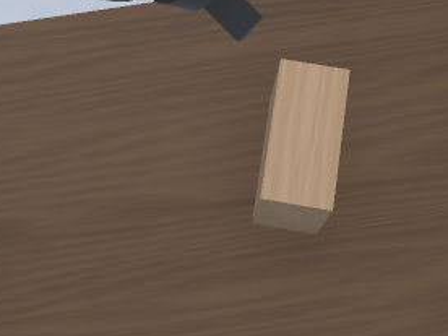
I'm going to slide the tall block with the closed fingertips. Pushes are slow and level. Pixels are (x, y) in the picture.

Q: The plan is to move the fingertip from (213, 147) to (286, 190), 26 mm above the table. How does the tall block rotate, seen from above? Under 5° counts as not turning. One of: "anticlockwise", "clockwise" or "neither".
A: anticlockwise

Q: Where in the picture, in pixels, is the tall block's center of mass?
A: (299, 149)

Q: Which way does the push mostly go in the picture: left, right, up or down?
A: right
